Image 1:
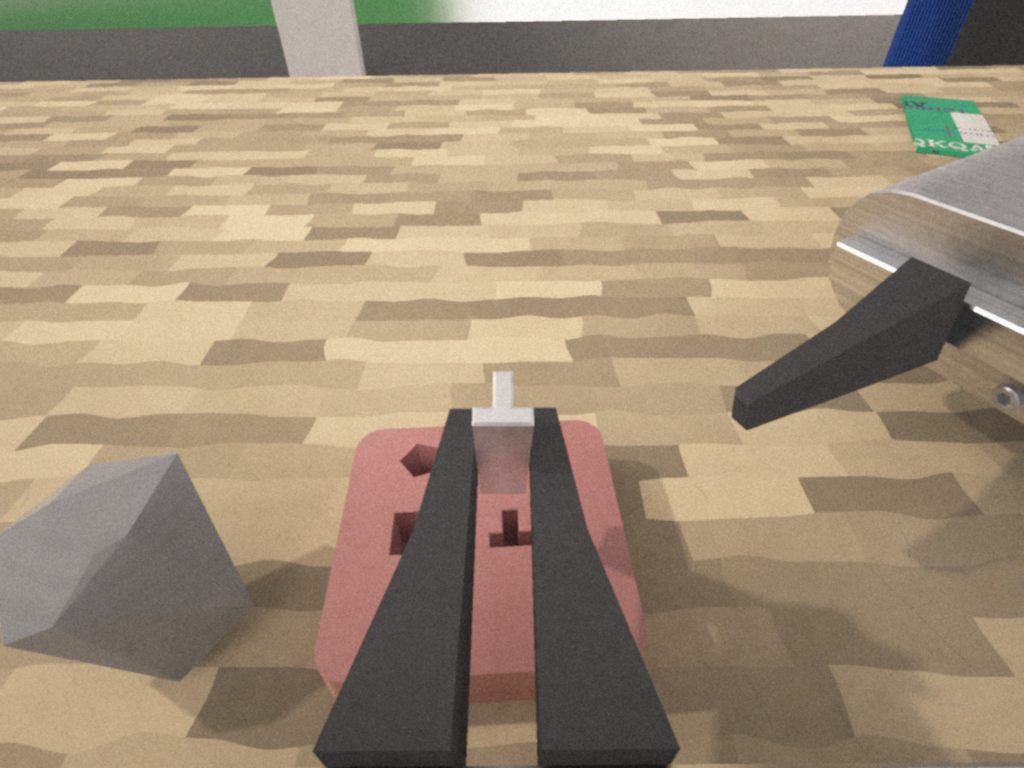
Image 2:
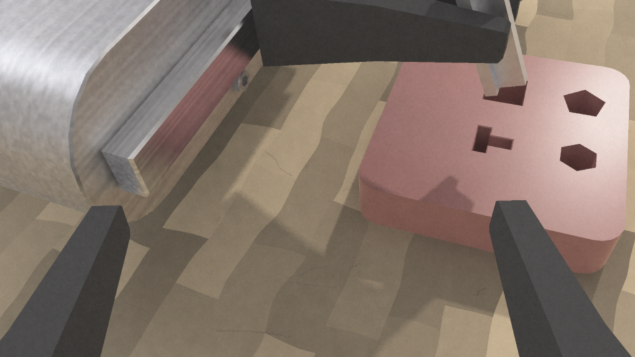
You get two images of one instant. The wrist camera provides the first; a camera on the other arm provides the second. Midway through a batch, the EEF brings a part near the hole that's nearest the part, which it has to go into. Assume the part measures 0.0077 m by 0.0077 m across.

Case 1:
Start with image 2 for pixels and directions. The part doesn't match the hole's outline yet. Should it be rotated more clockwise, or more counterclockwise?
It should be rotated more counterclockwise.

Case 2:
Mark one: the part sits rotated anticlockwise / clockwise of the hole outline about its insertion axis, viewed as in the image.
clockwise

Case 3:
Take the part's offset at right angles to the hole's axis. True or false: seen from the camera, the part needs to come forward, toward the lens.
True

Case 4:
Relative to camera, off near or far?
Far

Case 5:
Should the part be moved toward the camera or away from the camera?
toward the camera

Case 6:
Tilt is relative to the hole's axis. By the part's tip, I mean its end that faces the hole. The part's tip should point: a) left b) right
a
